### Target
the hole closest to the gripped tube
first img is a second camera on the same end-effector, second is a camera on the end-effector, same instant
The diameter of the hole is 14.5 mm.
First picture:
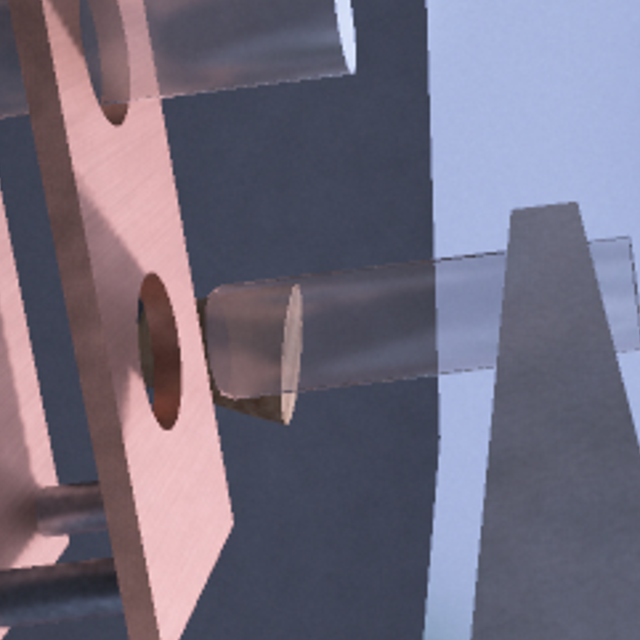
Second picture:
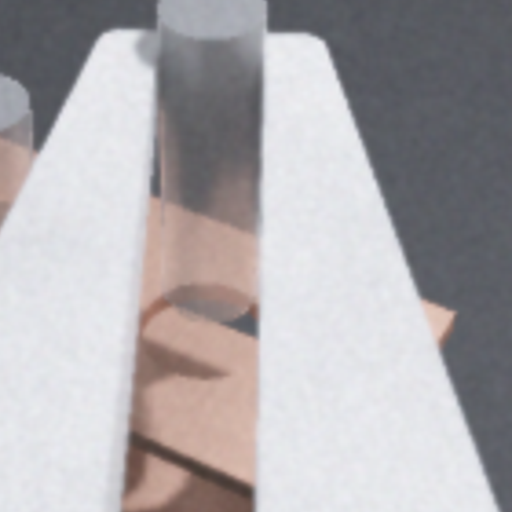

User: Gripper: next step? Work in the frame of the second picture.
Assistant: It's lined up and straight, so push it straight in.
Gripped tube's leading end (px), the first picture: (218, 343)
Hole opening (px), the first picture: (160, 351)
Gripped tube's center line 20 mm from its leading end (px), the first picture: (435, 317)
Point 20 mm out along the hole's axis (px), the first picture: (378, 325)
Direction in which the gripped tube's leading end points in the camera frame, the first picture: [-0.99, 0.12, 0.04]
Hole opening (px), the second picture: (204, 329)
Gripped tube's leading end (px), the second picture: (210, 292)
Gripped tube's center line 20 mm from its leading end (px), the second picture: (211, 152)
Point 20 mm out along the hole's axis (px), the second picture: (204, 195)
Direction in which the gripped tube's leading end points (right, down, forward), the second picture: [-0.01, 0.80, 0.60]
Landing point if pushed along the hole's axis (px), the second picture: (209, 324)
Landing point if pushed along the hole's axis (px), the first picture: (163, 349)
